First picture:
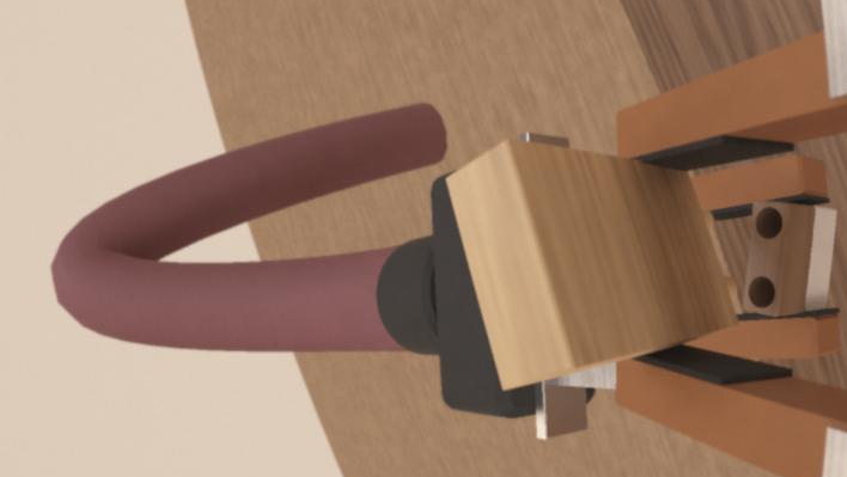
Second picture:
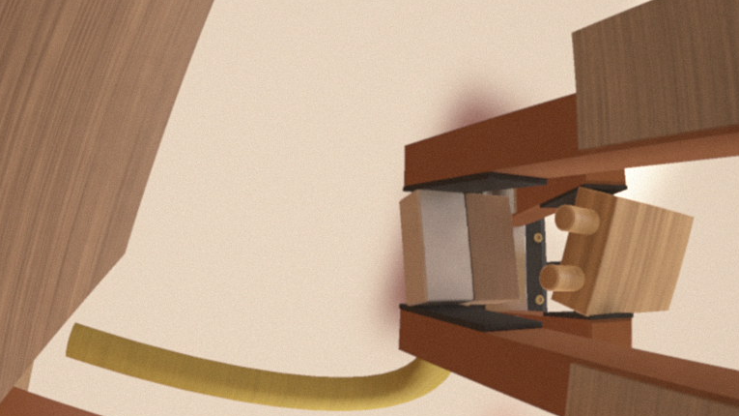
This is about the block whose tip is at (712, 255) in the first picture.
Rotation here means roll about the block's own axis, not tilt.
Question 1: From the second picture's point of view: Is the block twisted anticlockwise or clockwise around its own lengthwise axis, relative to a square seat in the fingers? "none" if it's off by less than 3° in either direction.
clockwise
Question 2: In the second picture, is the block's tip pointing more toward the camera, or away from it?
toward
